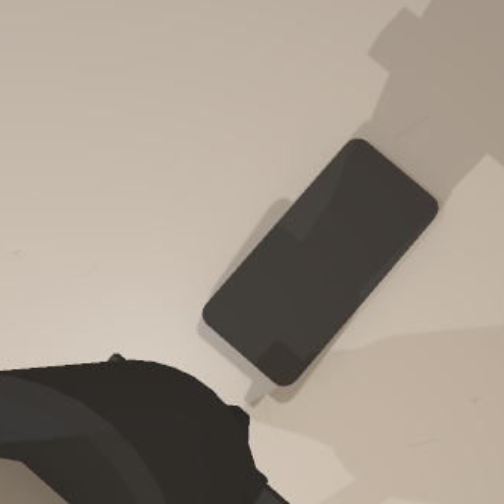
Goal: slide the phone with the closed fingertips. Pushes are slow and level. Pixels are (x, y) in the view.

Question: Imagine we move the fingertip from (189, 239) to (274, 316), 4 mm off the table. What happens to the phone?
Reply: It slides, and turns counterclockwise by about 25° (seen from above).
